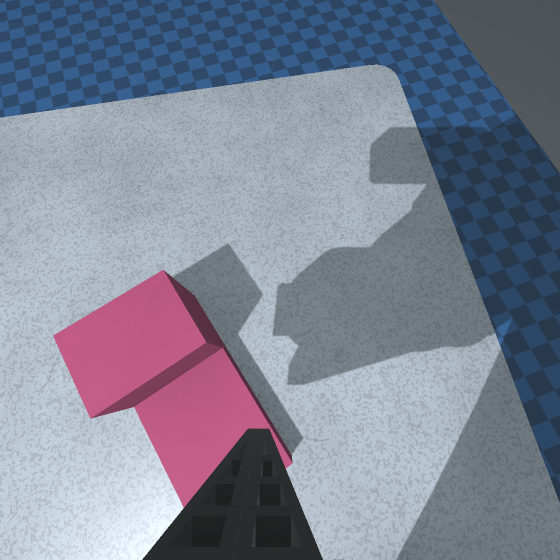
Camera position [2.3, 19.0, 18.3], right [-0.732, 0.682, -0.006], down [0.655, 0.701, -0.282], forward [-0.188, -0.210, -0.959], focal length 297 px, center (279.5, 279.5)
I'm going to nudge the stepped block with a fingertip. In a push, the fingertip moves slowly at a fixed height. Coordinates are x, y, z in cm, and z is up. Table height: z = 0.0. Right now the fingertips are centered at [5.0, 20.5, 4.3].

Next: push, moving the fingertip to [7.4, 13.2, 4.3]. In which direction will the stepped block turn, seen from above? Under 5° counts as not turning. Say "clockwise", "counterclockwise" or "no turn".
no turn

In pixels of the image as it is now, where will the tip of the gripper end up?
[115, 350]

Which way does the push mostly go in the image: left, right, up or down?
left

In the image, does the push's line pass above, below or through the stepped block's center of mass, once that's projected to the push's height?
Through it

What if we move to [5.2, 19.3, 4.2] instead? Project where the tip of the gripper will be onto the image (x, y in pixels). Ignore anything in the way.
[238, 420]

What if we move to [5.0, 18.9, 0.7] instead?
[244, 401]
